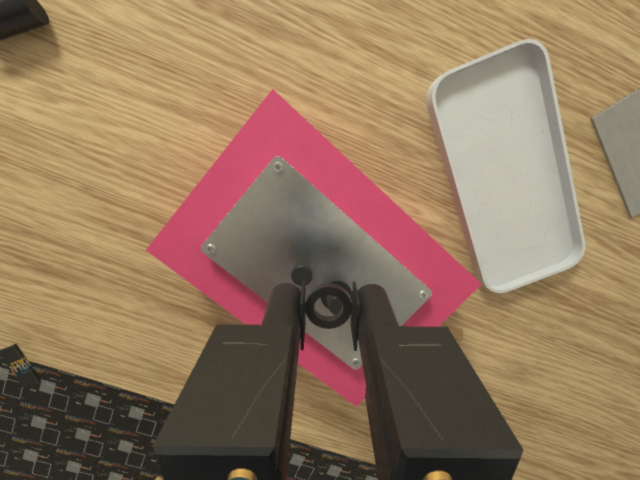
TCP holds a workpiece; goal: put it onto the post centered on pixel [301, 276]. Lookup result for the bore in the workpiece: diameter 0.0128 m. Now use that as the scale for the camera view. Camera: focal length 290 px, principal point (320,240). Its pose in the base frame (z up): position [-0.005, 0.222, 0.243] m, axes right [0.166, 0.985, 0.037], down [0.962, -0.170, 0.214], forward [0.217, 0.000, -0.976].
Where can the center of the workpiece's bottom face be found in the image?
(328,303)
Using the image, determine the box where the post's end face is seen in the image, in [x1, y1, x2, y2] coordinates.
[292, 267, 311, 285]
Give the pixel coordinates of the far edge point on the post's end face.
(302,285)
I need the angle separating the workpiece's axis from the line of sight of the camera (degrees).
29
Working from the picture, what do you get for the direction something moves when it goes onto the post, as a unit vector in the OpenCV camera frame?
[-0.04, -0.21, 0.98]
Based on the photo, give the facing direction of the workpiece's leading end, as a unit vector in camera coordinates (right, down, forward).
[0.00, -0.29, 0.96]
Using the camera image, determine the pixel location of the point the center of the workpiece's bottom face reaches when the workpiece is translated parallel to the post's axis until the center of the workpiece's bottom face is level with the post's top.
(324,276)
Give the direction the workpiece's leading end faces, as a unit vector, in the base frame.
[-0.07, 0.05, -1.00]
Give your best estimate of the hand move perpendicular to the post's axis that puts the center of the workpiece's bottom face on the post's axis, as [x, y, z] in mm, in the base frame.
[-2.4, -12.5, 0.0]
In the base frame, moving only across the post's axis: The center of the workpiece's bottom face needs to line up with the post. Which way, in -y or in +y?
-y
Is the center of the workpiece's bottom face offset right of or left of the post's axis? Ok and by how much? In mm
12.7 mm right
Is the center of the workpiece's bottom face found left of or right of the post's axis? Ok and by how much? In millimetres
12.7 mm right
